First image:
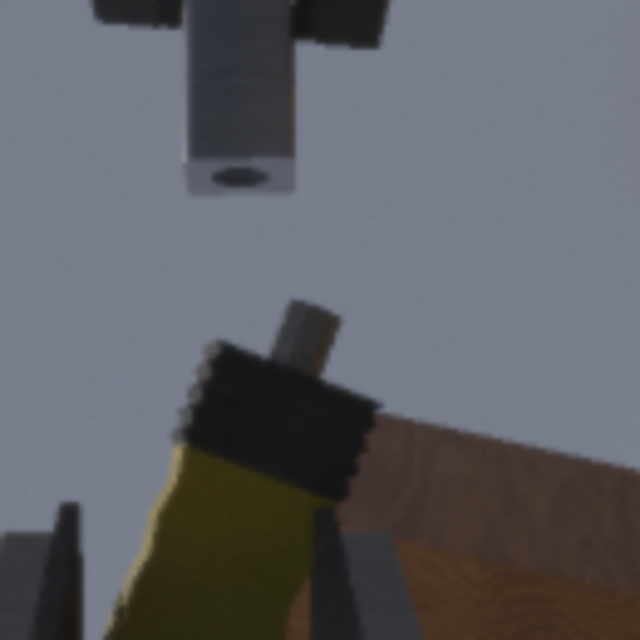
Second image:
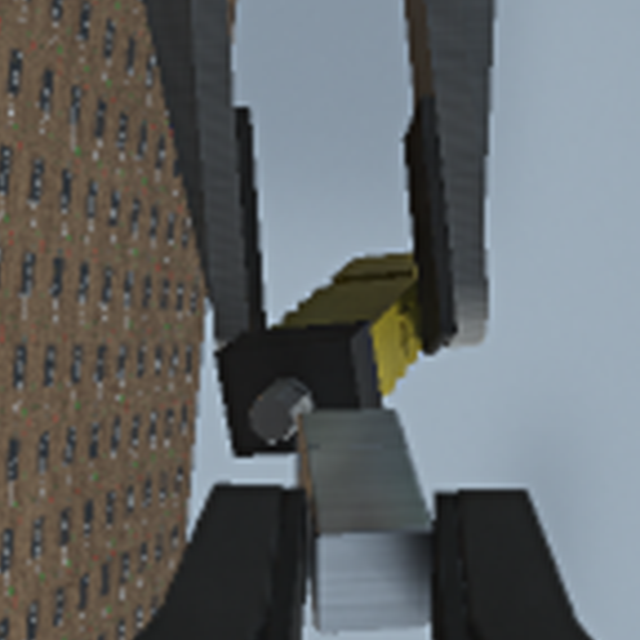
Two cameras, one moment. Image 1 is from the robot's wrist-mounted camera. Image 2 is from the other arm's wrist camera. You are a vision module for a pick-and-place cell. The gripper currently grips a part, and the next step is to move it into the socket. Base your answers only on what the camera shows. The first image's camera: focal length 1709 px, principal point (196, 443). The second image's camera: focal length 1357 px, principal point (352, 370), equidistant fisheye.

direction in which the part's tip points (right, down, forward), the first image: [0.35, -0.93, 0.05]
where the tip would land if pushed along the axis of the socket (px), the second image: (277, 473)
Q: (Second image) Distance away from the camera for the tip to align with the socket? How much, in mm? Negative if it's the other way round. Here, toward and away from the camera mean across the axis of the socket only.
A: -0.6
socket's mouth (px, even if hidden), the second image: (347, 456)
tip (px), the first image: (315, 309)
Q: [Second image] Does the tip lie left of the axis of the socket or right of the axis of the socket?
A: left
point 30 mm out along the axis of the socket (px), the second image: (322, 344)
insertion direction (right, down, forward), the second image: [0.10, 0.40, -0.91]
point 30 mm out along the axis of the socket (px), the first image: (241, 482)
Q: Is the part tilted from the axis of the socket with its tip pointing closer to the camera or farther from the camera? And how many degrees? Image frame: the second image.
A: 10° closer
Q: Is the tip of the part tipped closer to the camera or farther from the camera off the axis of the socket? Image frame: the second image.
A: closer
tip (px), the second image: (271, 419)
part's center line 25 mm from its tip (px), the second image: (332, 356)
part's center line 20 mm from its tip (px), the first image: (242, 503)
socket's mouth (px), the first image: (240, 177)
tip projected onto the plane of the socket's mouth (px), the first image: (313, 182)
